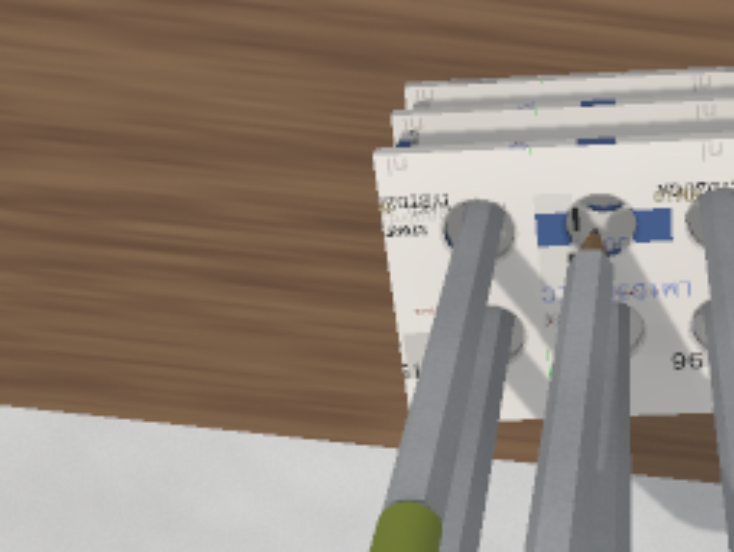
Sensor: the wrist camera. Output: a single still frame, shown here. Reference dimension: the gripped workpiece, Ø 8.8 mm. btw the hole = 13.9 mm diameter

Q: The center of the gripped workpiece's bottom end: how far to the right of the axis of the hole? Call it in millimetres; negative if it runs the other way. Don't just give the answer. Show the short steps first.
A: Leading end at x=595, y=229, hole at x=601, y=228
Gap along the axis ≈ 0.2 mm
Pushed straight in, it lands at x=595, y=229
Its miss has a component of 5.6 px to the left
Scale that way ≈ 5.16 px/mm
Offset = 5.6 / 5.16 = 1.1 mm
Answer: -1.1
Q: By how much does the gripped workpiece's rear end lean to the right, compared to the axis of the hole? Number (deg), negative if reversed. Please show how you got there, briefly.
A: Leading end at x=595, y=229
50 mm back along its center line: x=573, y=408
If it were straight, that would be at x=587, y=394
The difference has a component of 12.7 px to the left
At about 6.51 px/mm, that's 12.7 / 6.51 = 2.0 mm
Its rear end leans asin(2.0 / 50) = 2° that way, so its leading end points to the right
Answer: -2
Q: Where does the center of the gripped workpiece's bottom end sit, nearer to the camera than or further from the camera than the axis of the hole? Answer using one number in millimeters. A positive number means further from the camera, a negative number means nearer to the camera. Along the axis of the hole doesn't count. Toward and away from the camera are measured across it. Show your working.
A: Leading end at x=595, y=229, hole at x=601, y=228
Gap along the axis ≈ 0.2 mm
Pushed straight in, it lands at x=595, y=229
Its miss has a component of 1.6 px further from the camera
Scale that way ≈ 4.55 px/mm
Offset = 1.6 / 4.55 = 0.4 mm
Answer: 0.4
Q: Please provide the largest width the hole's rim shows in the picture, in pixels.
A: 71 px
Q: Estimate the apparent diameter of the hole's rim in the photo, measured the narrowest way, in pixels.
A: 62 px
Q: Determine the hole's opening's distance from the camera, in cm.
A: 22.8 cm
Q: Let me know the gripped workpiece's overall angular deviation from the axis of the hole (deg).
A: 4 degrees
